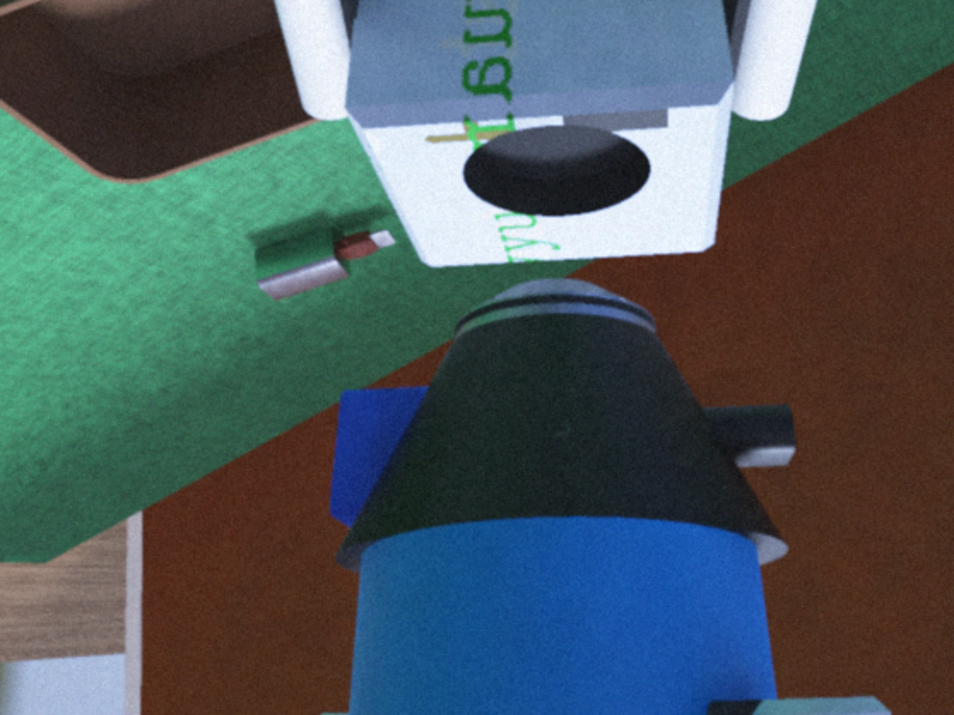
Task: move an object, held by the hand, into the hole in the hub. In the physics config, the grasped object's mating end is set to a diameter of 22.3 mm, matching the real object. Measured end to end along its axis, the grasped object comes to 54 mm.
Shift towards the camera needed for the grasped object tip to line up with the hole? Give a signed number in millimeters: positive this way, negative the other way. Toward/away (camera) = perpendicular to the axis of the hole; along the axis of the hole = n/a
-8.9

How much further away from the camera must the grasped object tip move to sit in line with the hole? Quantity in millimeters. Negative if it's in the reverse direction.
8.9
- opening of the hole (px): [556, 174]
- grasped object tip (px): [554, 298]
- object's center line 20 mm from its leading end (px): [559, 484]
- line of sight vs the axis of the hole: 61°
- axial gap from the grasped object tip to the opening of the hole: 21.0 mm
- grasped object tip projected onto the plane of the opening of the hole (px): [550, 140]
